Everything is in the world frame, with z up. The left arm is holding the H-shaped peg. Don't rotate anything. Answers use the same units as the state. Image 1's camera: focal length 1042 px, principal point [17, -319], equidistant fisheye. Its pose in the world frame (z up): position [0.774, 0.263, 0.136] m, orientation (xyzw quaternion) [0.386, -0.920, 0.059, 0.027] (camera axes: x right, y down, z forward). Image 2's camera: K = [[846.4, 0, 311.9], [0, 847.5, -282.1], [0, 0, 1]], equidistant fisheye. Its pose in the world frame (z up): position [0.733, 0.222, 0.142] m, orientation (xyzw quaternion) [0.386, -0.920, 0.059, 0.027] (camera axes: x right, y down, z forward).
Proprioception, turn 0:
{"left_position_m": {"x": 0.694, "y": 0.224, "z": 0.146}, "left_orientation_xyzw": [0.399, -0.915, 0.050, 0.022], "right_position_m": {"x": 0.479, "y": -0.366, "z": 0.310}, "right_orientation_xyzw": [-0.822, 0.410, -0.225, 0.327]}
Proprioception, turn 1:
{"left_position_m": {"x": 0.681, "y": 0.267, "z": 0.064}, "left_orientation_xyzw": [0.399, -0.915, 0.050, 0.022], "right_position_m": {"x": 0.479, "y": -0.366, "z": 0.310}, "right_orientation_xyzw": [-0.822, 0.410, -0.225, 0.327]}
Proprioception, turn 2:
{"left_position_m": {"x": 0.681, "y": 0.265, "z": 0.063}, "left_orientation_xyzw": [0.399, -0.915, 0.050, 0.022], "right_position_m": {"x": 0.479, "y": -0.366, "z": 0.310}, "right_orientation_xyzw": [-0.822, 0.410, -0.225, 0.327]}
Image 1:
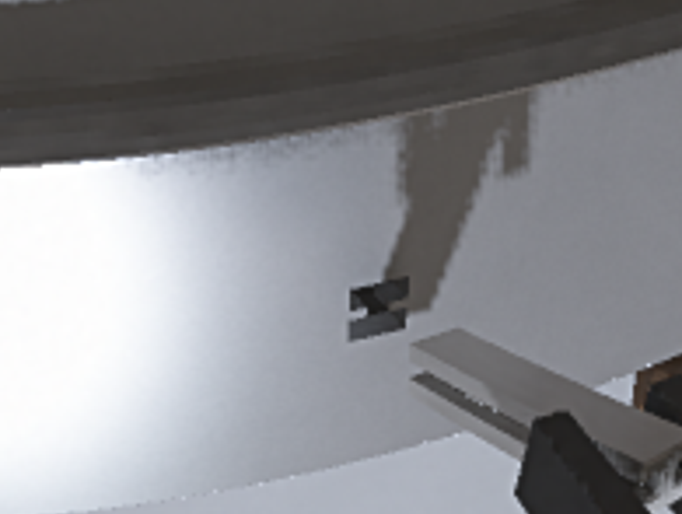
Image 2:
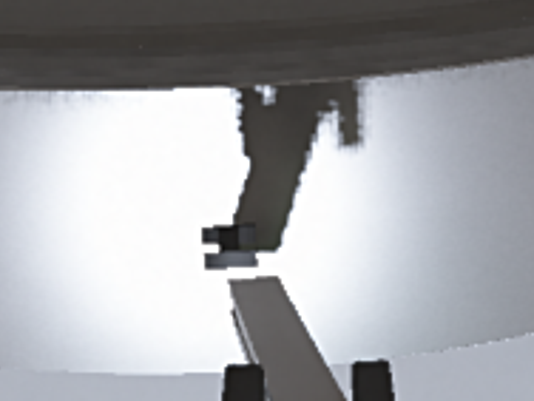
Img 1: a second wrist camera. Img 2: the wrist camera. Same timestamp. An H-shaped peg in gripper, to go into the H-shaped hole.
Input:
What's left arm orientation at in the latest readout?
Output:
[0.399, -0.915, 0.050, 0.022]
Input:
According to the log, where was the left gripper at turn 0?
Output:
{"x": 0.694, "y": 0.224, "z": 0.146}
